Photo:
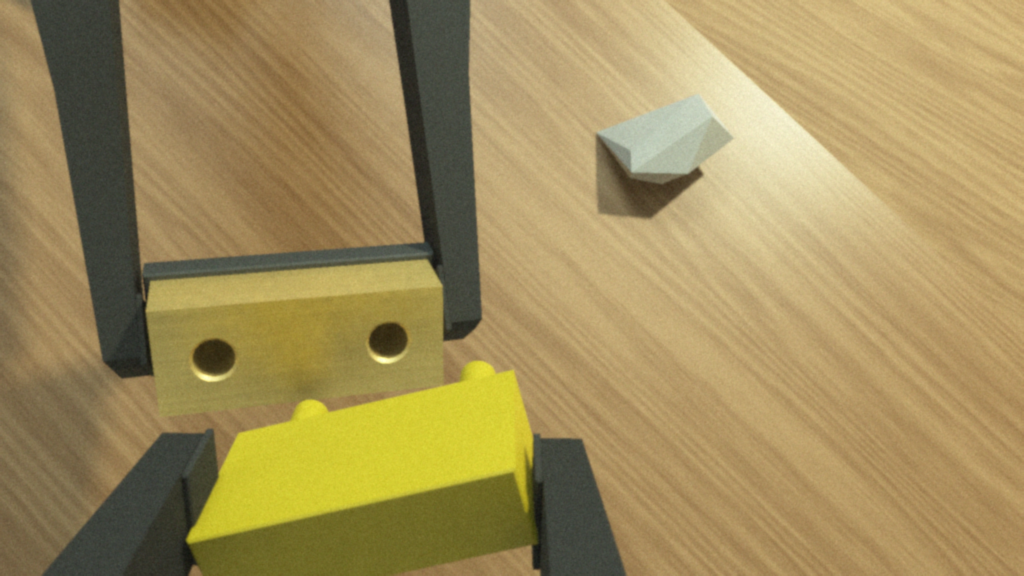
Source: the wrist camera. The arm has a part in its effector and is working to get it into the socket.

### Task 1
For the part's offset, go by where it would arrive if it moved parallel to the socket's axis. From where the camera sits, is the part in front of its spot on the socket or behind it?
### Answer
behind

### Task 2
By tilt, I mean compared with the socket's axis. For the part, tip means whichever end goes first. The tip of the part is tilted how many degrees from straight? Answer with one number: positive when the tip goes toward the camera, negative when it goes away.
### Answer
-3°

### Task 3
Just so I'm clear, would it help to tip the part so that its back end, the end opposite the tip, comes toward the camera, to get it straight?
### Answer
No

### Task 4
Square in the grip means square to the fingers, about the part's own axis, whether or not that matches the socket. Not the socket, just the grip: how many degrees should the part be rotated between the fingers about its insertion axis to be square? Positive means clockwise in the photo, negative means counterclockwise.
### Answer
15°

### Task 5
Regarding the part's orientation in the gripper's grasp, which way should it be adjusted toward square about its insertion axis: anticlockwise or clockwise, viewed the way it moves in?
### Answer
Clockwise

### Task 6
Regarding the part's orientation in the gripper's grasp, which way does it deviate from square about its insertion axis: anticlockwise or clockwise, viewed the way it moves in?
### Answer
Anticlockwise

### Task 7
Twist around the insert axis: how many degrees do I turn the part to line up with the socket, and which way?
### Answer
15°, clockwise

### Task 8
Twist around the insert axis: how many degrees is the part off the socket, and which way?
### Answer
15°, counterclockwise

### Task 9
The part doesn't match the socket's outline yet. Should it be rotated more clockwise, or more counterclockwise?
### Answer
It should be rotated more clockwise.

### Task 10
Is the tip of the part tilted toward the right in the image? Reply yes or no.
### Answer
yes

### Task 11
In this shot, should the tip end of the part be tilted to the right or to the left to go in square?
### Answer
It should be tilted to the left.

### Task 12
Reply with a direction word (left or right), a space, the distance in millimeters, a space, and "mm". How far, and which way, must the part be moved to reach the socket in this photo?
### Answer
left 15 mm
